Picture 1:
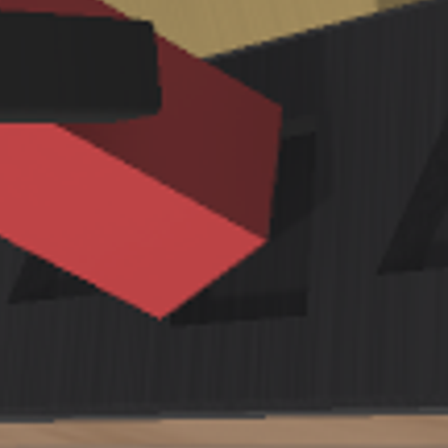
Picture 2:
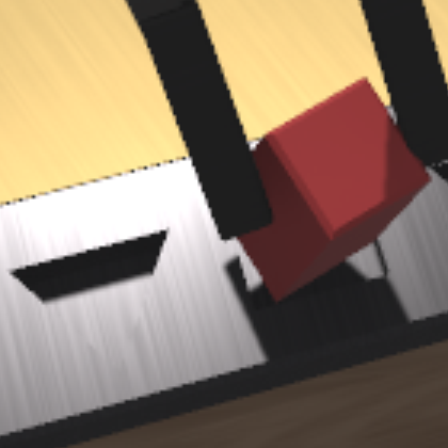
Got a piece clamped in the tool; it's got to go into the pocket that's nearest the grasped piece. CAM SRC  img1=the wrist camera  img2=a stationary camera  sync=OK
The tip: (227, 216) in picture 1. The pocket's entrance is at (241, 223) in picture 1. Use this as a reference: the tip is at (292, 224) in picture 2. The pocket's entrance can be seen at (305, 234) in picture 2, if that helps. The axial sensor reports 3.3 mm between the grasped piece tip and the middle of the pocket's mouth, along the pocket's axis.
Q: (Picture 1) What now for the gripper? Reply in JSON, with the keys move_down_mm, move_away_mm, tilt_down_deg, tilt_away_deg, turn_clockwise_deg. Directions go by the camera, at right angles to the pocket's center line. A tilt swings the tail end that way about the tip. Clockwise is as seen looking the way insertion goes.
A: {"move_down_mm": 0.3, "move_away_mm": 1.7, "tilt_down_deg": 14, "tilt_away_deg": -16, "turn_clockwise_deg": 20}

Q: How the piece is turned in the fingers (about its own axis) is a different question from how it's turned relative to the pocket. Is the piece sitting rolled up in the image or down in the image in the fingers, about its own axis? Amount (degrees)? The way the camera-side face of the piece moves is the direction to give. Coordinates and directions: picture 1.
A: up, 14.4°
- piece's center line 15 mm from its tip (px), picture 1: (95, 142)
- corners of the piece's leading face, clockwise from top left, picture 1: (192, 193), (282, 121), (267, 241), (173, 311)
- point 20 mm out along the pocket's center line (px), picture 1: (75, 183)
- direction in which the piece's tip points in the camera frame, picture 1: [0.81, 0.47, 0.35]
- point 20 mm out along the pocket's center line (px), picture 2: (301, 156)
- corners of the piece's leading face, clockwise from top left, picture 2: (220, 206), (307, 155), (362, 242), (276, 295)
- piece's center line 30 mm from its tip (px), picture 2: (347, 158)
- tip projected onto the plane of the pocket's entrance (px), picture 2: (292, 236)
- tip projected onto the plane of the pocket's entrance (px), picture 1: (253, 222)
